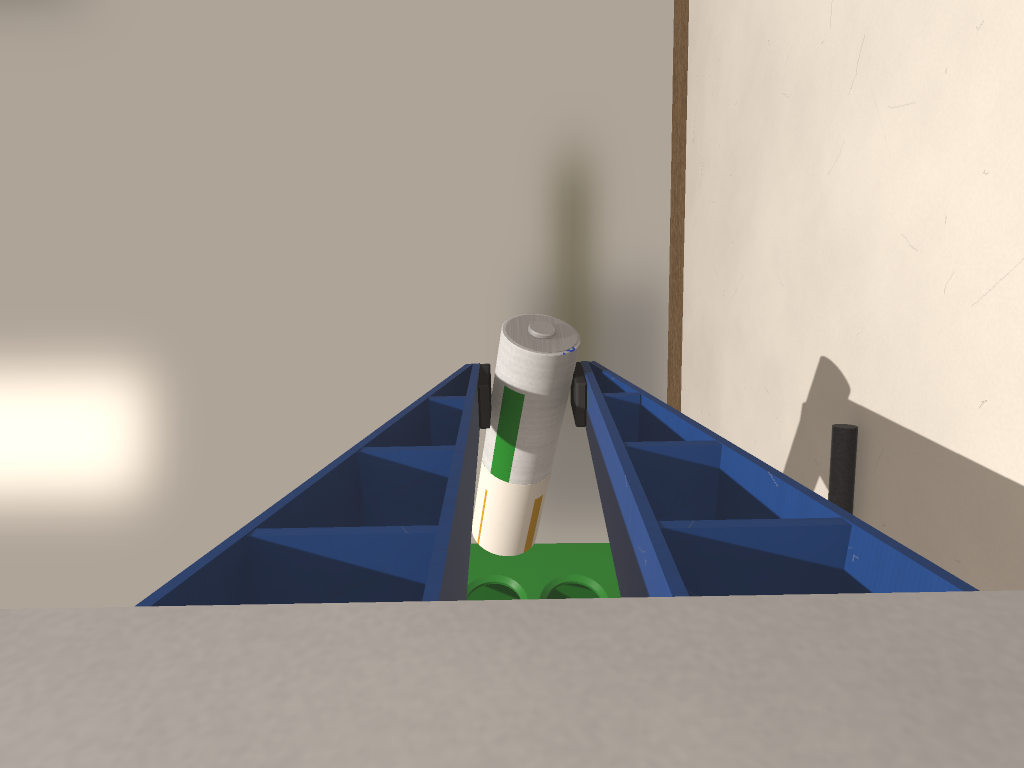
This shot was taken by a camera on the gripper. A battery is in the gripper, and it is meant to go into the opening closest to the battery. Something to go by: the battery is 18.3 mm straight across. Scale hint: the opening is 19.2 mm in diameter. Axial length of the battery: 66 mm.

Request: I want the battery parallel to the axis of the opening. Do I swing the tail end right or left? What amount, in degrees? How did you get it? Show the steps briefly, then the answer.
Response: Tip at (504, 531)
50 mm back along its center line: (531, 386)
If it were straight, that would be at (498, 395)
The difference has a component of 34.1 px right
At about 4.22 px/mm, that's 34.1 / 4.22 = 8.1 mm
Its tail end leans asin(8.1 / 50) = 9° that way, so its tip points left
=> 9° left
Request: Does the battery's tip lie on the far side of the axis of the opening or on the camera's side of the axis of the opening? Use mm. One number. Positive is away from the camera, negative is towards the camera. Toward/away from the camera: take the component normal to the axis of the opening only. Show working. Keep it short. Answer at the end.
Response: Tip at (504, 531), opening at (493, 604)
Gap along the axis ≈ 41.1 mm
Pushed straight in, it lands at (507, 614)
Its miss has a component of 10.3 px towards the camera
Scale that way ≈ 2.75 px/mm
Offset = 10.3 / 2.75 = 3.7 mm
=> -3.7
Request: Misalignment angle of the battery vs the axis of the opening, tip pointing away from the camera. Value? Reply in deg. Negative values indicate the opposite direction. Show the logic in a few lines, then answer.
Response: If it were straight, the battery would be seen about 39° from end-on
It's seen about 44° from end-on
Its tail end leans 44 - 39 = 5° away from the camera, so its tip points towards the camera
=> -5
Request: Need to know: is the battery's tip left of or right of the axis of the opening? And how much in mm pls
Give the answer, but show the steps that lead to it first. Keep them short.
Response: Tip at (504, 531), opening at (493, 604)
Gap along the axis ≈ 41.1 mm
Pushed straight in, it lands at (507, 614)
Its miss has a component of 14.0 px right
Scale that way ≈ 3.12 px/mm
Offset = 14.0 / 3.12 = 4.5 mm
=> 4.5 mm right
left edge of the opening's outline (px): (463, 606)
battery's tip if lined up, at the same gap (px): (487, 522)
